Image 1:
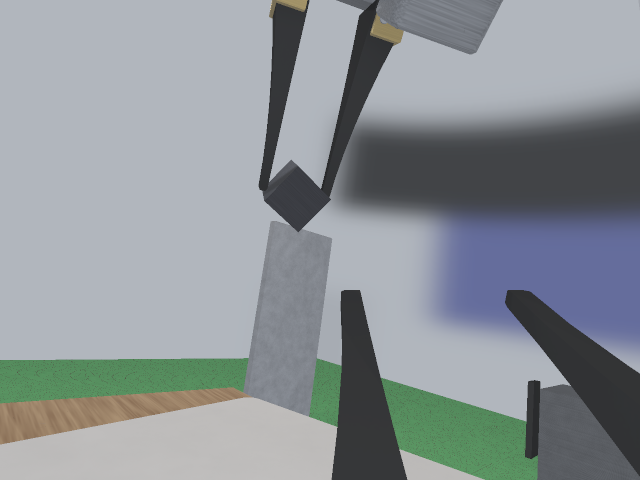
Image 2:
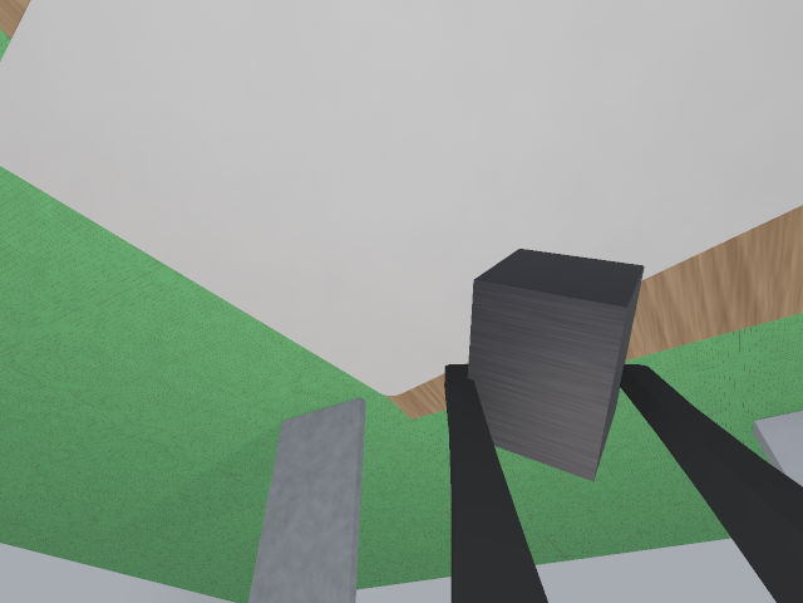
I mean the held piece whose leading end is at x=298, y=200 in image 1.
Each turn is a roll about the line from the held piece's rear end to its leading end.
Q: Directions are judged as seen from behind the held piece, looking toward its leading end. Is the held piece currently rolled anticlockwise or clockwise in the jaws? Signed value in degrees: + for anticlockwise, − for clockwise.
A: 32
